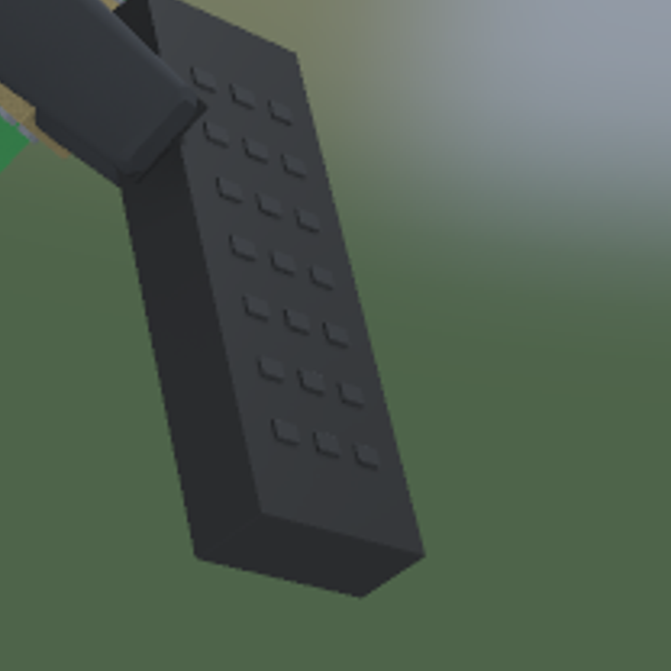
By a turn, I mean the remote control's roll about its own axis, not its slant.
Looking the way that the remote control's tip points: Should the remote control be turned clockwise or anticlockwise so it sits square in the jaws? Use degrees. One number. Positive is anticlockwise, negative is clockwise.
18

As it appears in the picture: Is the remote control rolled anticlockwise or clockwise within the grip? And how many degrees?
anticlockwise, 18°

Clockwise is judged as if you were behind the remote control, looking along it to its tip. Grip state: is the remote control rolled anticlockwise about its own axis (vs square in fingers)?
no

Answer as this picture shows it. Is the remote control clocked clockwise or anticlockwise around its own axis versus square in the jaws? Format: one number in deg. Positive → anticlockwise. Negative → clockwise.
18
